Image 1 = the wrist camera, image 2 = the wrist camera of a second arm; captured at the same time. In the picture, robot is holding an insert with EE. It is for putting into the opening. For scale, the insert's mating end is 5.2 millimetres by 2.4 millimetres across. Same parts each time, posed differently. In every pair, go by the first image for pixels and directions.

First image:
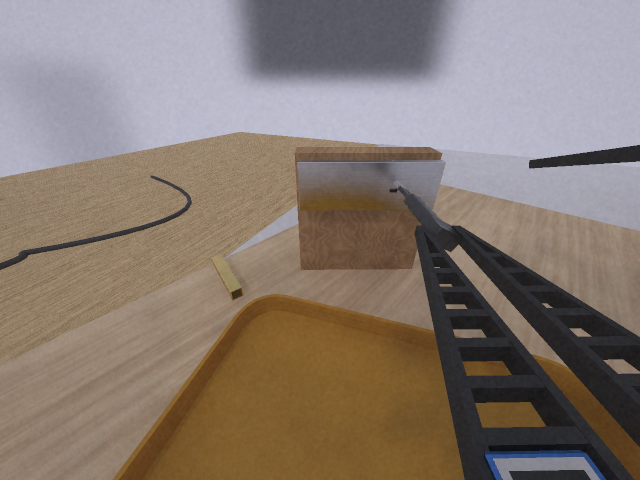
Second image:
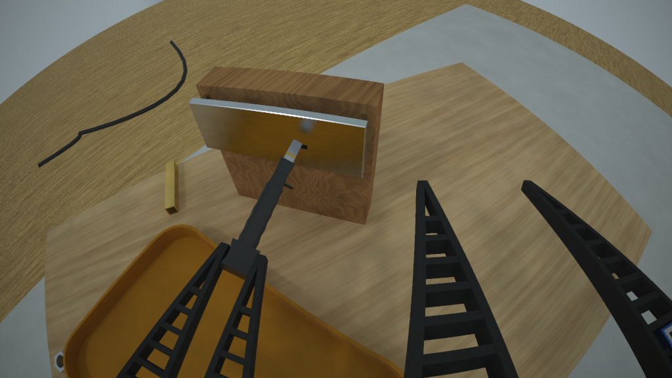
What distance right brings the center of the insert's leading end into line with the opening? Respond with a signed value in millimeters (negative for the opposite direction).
0

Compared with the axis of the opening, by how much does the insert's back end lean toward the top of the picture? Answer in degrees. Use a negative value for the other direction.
0

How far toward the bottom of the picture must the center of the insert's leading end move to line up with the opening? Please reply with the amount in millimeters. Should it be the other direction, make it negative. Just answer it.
+7
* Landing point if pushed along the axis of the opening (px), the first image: (395, 180)
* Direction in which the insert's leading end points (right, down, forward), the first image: [-0.01, -0.51, 0.86]

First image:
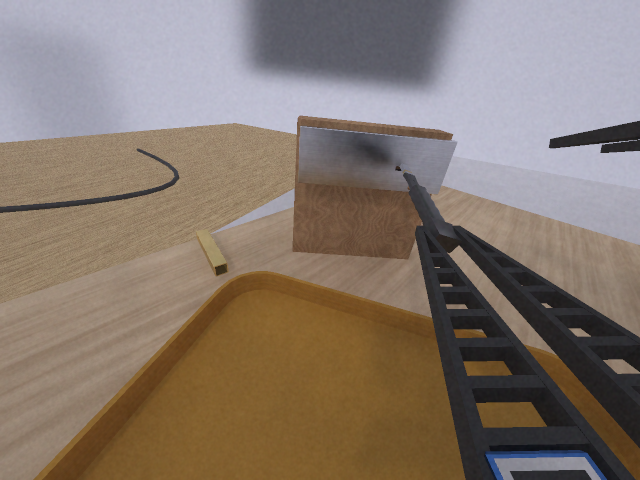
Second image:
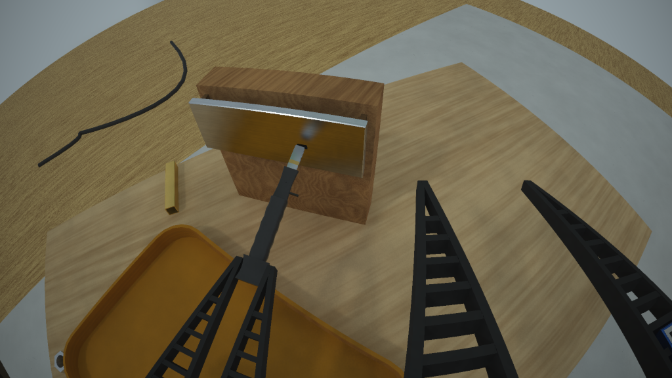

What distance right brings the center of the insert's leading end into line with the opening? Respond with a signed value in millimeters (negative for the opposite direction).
-1

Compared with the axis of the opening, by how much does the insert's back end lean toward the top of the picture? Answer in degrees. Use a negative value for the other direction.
-11

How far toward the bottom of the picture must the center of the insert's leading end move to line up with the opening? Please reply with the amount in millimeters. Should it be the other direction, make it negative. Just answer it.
+3
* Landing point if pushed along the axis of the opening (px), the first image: (401, 164)
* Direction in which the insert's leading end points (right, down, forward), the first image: [0.02, -0.67, 0.74]
